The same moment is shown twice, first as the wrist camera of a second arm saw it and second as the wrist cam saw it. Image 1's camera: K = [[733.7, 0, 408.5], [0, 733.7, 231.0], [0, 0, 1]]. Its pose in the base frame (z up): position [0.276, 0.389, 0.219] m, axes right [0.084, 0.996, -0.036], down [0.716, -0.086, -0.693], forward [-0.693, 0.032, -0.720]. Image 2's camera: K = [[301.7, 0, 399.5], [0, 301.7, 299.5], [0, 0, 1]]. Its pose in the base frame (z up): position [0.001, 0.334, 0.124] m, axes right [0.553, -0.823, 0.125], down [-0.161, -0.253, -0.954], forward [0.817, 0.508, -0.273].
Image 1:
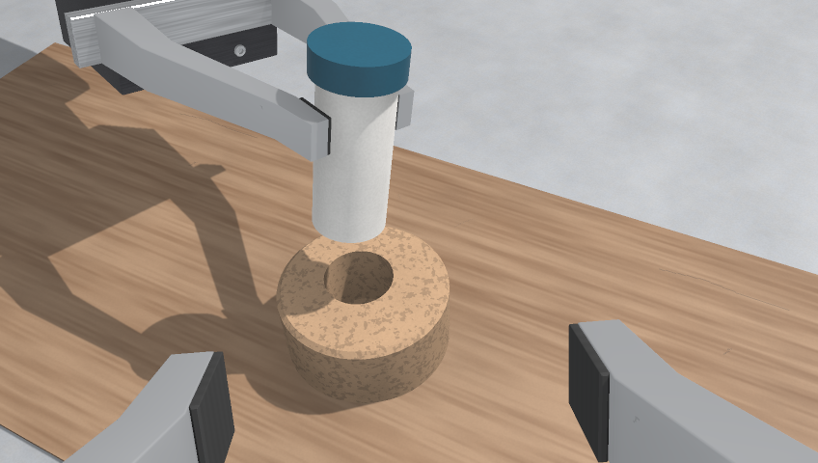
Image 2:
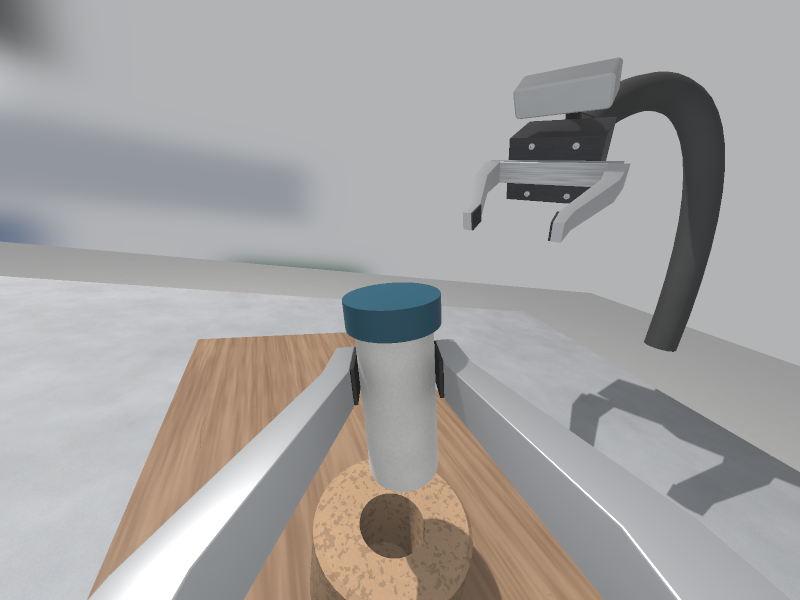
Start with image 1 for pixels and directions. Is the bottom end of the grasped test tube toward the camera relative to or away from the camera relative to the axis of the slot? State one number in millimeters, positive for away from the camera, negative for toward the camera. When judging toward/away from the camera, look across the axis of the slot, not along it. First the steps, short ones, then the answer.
Image 1: tip at (348, 221), slot at (358, 276)
Image 2: tip at (404, 463), slot at (392, 522)
Let g be the gap along the axis, d the offset away from image 1's camera, and s the offset to the right in image 1
s ≈ -0.9 mm
In image 1 it looks 20.2 mm out along the axis: 0.65 g + 0.76 d = 20.2
In image 2 it looks 19.1 mm out along the axis: 0.62 g - 0.73 d + 0.31 s = 19.1
Solving: g = 31.2 mm, d = -0.1 mm
Answer: -0.1
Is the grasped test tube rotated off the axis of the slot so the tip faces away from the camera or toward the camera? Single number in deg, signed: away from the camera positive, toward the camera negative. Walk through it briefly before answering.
Tip at (348, 221)
50 mm back along its center line: (356, 98)
If it were straight, that would be at (333, 109)
The difference has a component of 10.5 px away from the camera
At about 1.89 px/mm, that's 10.5 / 1.89 = 5.6 mm
Its top leans asin(5.6 / 50) = 6° that way, so its tip points toward the camera
Answer: -6
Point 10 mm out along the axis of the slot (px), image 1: (356, 259)
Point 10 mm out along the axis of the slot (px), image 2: (395, 504)
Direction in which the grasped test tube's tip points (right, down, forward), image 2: [0.06, 0.95, 0.29]
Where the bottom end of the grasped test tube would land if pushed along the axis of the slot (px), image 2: (394, 523)
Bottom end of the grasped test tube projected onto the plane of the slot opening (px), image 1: (356, 277)
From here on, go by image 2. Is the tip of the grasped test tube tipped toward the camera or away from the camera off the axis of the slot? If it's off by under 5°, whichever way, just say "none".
none
